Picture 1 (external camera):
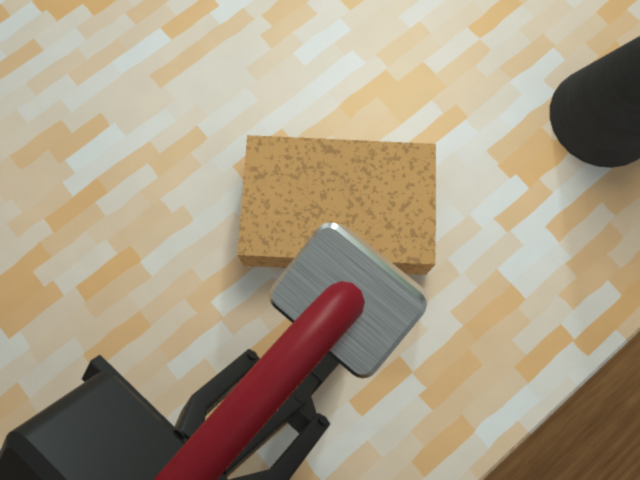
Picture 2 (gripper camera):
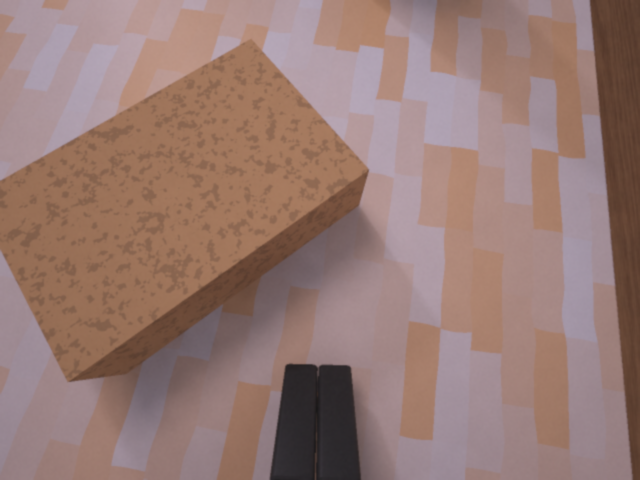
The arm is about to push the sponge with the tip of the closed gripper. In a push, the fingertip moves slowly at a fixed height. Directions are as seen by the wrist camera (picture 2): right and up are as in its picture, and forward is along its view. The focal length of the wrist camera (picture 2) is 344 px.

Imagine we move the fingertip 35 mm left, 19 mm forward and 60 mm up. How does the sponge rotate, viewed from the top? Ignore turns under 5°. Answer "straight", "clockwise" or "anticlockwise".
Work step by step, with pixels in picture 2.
The push goes from (317, 378) to (227, 202).
In picture 2, it goes mostly up.
The center of mass is at (190, 201). Projected to the push's height, it's at (199, 211).
The push's line passes right of the center of mass.
Pushing up, right of the center of mass, turns it counterclockwise.
Answer: anticlockwise

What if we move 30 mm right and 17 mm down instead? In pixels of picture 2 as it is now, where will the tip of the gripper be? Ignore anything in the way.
(408, 429)

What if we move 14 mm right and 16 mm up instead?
(359, 329)

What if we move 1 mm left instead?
(313, 378)

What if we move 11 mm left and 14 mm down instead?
(284, 422)
